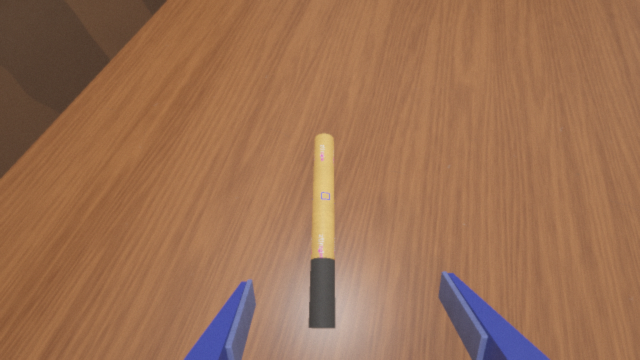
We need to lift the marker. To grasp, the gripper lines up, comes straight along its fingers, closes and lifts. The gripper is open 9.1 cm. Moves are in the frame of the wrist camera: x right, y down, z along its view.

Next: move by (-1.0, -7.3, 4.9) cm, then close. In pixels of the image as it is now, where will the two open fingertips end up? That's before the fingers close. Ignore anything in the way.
(255, 152) and (392, 146)

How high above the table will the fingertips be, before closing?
4.5 cm

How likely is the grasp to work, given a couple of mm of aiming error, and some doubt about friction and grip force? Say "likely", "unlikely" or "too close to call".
unlikely

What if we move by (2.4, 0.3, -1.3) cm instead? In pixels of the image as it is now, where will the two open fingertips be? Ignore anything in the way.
(300, 310) and (505, 302)

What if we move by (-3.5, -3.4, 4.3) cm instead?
(215, 212) and (356, 206)

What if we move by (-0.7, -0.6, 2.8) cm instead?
(252, 263) and (407, 257)
